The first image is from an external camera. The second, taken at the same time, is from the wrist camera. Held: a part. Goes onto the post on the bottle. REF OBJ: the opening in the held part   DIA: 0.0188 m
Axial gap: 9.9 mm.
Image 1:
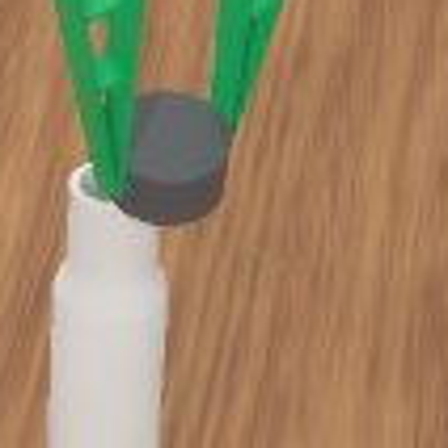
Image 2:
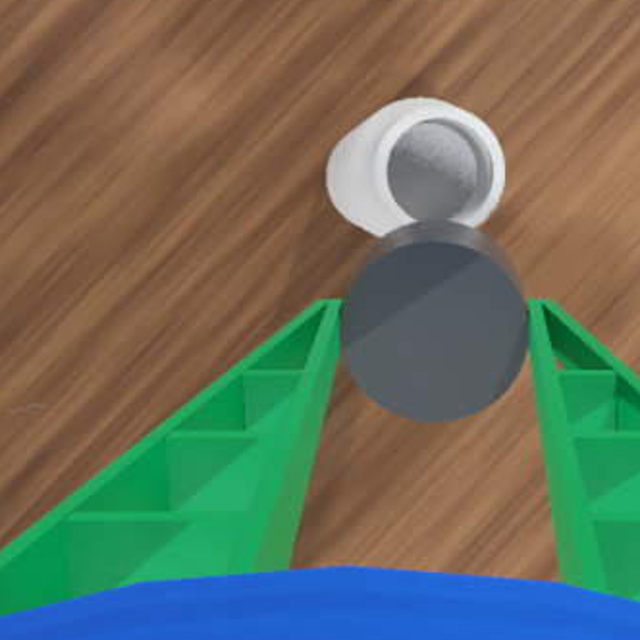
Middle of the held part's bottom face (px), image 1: [164, 181]
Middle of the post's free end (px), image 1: [115, 183]
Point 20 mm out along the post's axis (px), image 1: [120, 86]
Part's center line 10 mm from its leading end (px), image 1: [168, 140]
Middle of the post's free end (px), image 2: [440, 172]
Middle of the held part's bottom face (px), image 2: [435, 306]
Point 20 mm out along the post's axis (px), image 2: [460, 170]
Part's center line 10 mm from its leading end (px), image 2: [434, 330]
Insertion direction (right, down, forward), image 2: [-0.13, -0.10, 0.99]
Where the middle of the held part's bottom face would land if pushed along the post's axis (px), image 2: [427, 299]
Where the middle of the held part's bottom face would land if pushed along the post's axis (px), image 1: [161, 228]
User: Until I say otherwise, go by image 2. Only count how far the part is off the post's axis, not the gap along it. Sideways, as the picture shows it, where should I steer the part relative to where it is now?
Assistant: Further right
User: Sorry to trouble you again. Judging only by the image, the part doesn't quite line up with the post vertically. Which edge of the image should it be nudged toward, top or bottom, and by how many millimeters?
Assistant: Top, 16.5 mm
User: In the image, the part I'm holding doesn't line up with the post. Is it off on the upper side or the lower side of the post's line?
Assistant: lower
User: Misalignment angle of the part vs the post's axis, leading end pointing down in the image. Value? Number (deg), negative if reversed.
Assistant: -11
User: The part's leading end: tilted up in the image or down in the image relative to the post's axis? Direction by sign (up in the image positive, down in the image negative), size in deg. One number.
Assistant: 11
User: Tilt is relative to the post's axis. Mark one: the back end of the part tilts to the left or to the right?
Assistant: left
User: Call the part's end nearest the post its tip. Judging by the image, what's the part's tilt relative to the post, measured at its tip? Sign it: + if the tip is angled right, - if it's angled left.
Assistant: 7°
